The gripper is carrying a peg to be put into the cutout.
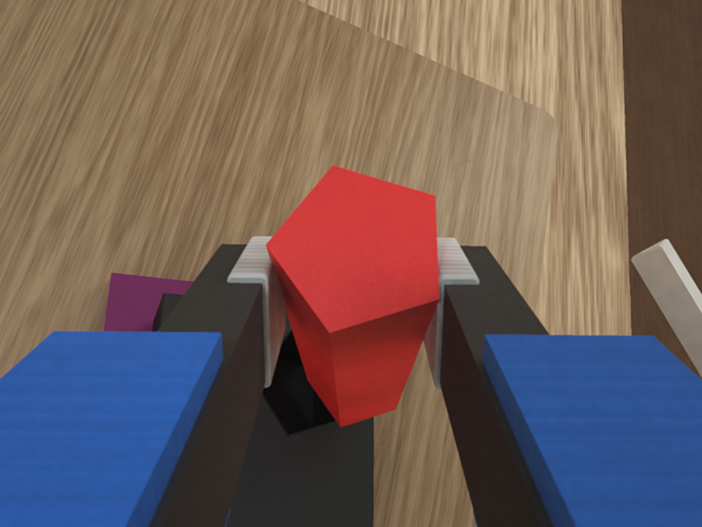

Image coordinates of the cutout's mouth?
(308, 382)
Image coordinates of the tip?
(356, 380)
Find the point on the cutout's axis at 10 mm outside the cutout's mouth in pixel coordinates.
(315, 378)
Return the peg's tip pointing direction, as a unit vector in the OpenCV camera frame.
[0.00, 0.35, 0.94]
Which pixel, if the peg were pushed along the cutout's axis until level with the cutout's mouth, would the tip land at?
(342, 385)
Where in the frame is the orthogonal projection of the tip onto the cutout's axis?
(320, 376)
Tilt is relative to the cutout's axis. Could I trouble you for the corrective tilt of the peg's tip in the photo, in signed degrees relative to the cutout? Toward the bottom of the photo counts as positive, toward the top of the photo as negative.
-10.7°
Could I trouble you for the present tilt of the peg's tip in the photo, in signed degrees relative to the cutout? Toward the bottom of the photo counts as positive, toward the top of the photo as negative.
+10.7°
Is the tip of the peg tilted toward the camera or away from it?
away
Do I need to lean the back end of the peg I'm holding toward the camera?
No.
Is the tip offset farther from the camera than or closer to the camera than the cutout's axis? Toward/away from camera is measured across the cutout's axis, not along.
Farther
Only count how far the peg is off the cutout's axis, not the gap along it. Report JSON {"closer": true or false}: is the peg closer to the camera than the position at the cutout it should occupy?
{"closer": false}
